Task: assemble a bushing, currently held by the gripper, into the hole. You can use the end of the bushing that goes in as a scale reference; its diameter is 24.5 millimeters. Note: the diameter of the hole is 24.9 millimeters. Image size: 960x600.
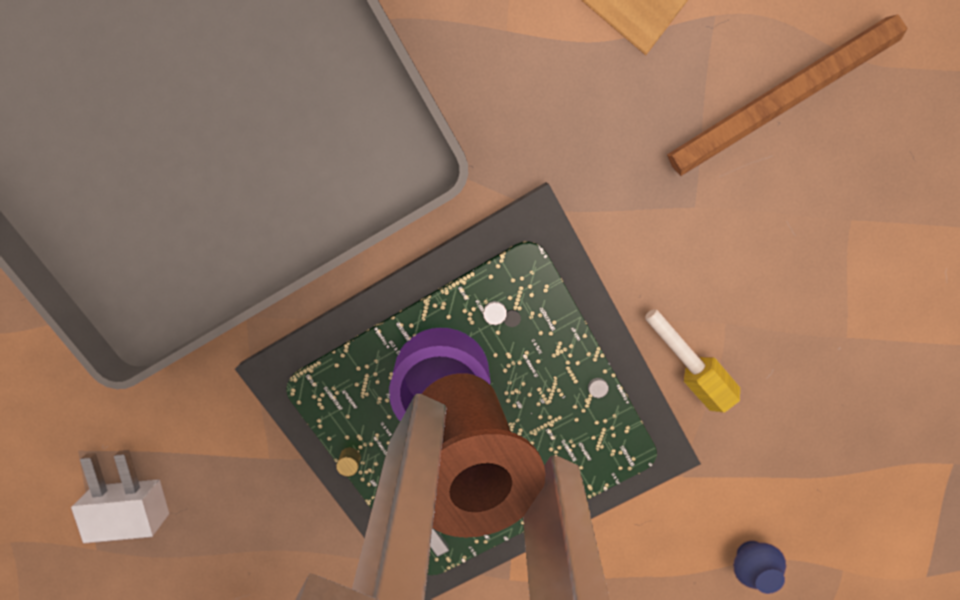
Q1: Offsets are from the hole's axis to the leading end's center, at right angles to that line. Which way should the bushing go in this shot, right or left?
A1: It should go left.

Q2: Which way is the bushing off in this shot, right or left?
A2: It's off to the right.

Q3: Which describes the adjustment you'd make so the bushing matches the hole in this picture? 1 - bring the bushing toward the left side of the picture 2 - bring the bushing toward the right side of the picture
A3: 1

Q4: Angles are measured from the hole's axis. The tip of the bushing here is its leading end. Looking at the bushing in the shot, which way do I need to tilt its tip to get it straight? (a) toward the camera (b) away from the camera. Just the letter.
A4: b

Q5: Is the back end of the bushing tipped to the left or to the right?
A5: right

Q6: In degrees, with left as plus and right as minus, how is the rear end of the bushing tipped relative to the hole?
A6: -11°

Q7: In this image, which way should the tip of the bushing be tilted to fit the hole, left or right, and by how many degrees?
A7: Right, 11 degrees
